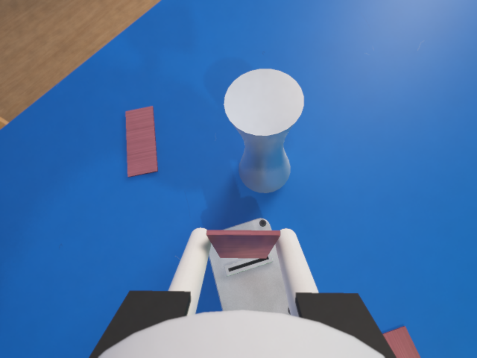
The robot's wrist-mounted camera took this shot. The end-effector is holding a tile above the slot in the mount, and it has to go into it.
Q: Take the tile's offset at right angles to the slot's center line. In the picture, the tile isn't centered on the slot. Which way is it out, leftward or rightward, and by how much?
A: Leftward, 2 mm
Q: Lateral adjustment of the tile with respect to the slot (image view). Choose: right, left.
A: Right
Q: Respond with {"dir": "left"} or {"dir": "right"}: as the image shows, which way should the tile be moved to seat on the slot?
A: {"dir": "right"}
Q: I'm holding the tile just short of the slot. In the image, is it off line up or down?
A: up
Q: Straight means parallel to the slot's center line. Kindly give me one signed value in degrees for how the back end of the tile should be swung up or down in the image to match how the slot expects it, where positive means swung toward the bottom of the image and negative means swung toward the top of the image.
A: +2°
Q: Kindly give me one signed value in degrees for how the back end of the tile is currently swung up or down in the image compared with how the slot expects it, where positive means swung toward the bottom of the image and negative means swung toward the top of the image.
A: -2°
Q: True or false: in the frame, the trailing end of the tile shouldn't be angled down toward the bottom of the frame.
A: False
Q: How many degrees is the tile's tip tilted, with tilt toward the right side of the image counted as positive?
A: -4°
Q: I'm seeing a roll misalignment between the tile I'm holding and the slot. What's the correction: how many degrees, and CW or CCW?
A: 17° CCW
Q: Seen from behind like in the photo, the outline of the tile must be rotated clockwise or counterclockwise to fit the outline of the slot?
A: counterclockwise
